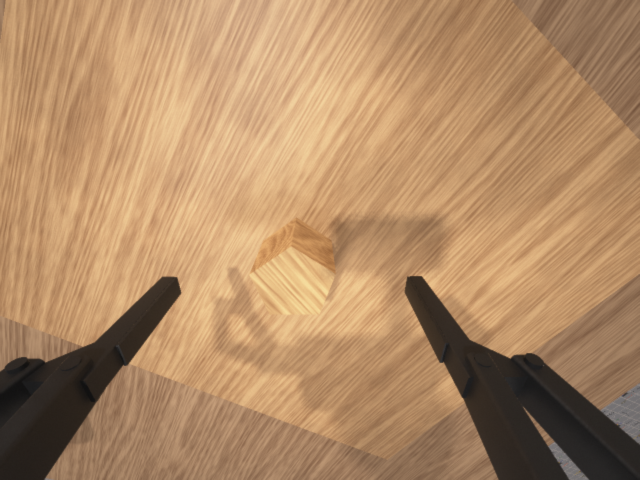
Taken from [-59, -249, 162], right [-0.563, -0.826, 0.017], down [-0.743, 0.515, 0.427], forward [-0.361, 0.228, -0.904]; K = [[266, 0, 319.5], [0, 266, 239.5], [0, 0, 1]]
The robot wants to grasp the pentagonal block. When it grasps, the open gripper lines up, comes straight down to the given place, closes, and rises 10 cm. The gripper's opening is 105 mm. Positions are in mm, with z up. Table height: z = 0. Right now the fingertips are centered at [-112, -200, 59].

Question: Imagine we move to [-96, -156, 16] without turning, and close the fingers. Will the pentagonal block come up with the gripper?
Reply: No.
